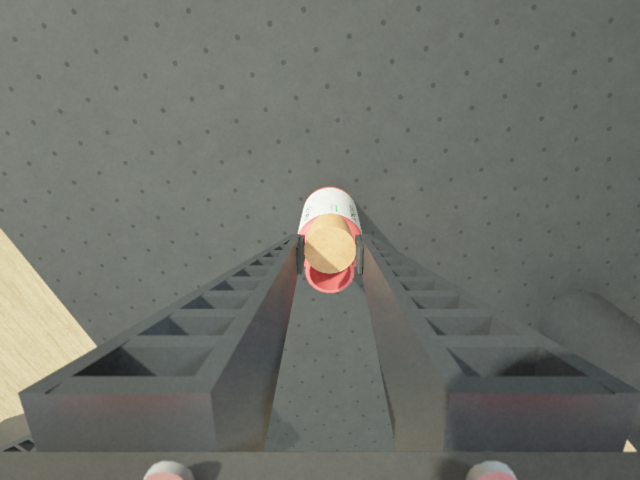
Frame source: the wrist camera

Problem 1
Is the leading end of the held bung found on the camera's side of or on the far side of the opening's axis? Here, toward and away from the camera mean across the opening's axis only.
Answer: Camera's side
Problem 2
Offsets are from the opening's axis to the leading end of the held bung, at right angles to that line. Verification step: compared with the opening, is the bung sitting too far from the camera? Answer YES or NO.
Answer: NO
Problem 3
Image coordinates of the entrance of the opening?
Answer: [330, 272]
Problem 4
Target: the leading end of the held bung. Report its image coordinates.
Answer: [330, 231]
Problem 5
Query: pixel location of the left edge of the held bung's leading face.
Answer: [310, 231]
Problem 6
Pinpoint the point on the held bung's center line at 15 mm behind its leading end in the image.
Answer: [330, 243]
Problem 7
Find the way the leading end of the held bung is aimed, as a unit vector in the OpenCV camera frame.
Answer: [0.00, -0.42, 0.91]
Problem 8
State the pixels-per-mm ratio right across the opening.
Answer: 1.8
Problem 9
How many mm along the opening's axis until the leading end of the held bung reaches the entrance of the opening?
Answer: 0.1 mm
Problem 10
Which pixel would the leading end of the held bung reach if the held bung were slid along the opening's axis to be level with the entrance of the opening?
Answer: [330, 231]
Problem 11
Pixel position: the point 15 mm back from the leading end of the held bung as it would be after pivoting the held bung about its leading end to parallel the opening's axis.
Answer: [330, 243]
